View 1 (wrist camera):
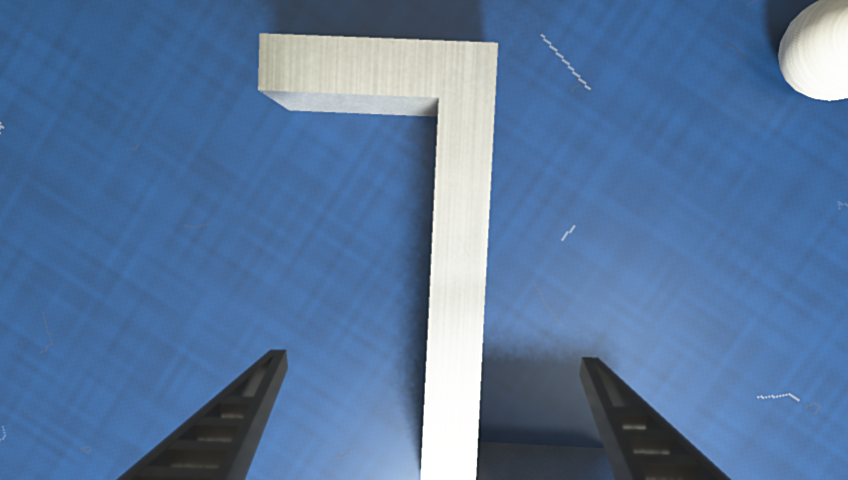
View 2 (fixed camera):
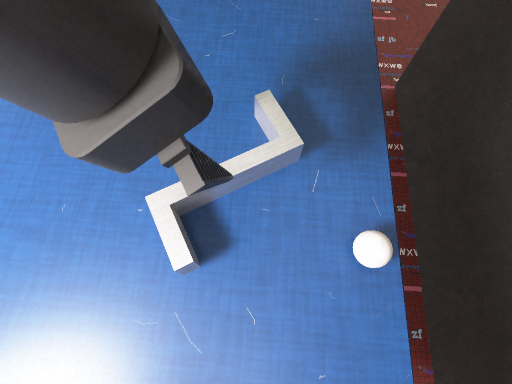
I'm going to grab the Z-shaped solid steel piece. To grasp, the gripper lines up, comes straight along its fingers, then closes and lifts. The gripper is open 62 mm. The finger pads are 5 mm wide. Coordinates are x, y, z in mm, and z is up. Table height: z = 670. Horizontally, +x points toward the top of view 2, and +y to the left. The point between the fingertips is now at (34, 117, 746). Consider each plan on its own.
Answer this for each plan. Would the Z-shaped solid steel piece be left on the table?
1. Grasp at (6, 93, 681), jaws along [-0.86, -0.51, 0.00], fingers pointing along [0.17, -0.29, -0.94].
Yes
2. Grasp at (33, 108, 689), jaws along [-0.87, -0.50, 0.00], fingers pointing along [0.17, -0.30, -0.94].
No
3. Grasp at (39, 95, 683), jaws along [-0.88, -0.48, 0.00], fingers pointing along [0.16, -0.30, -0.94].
No
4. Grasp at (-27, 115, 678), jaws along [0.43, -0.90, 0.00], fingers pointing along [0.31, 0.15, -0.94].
Yes
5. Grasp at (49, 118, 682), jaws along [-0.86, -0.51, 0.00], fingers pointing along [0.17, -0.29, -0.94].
No
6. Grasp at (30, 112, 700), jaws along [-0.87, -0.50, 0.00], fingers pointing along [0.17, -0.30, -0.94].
No
